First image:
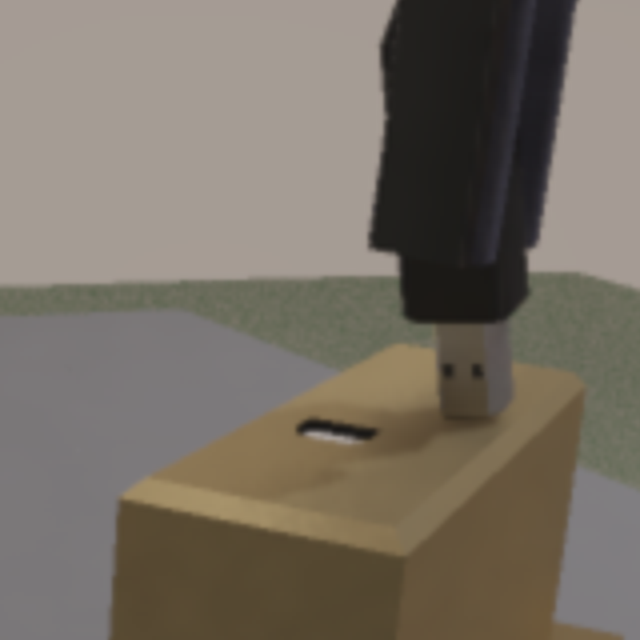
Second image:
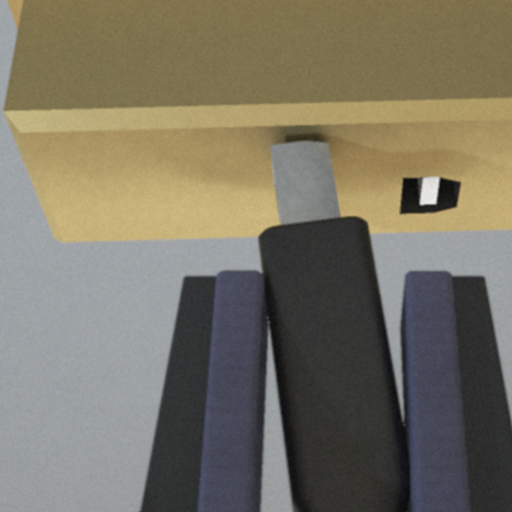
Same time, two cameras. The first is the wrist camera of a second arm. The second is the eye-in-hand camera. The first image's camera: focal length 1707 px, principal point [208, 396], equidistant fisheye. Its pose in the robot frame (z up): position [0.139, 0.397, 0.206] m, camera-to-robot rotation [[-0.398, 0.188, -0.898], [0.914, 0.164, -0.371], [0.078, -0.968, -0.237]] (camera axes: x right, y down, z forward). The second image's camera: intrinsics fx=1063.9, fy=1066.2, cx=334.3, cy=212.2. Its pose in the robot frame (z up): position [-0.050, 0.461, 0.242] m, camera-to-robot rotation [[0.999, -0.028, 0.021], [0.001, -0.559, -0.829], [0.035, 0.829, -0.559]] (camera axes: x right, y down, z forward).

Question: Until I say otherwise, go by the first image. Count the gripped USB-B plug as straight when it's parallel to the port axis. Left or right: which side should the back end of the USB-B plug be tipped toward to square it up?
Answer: Right
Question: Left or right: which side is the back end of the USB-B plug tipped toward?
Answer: Left
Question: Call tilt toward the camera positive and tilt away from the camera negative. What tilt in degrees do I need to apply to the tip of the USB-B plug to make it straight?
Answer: +4°
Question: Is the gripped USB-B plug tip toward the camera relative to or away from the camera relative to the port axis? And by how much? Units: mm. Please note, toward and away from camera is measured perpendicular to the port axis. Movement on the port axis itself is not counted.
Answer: Away, 14 mm
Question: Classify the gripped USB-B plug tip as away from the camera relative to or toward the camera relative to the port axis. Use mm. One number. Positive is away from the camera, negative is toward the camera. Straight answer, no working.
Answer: 14
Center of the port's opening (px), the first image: [335, 431]
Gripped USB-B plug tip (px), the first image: [474, 408]
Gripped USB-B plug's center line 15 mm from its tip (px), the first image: [465, 284]
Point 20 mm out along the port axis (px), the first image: [352, 251]
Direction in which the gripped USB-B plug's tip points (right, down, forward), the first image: [0.11, 0.95, 0.28]
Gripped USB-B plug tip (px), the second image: [299, 155]
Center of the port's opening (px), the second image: [430, 195]
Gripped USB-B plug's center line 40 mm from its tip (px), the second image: [347, 468]
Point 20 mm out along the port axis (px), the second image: [443, 325]
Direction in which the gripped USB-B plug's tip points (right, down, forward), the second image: [-0.15, -0.90, 0.42]
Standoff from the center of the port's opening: 1 mm
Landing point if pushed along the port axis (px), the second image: [299, 149]
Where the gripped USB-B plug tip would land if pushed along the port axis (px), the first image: [473, 416]
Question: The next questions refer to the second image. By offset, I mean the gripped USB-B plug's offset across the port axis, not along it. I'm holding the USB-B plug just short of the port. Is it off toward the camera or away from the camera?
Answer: It's off toward the camera.
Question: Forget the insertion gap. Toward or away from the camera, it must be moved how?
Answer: Away from the camera
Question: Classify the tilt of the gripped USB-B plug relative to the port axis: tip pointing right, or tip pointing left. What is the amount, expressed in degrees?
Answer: Left, 6 degrees
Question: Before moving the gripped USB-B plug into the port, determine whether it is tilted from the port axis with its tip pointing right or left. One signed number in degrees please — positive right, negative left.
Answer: -6
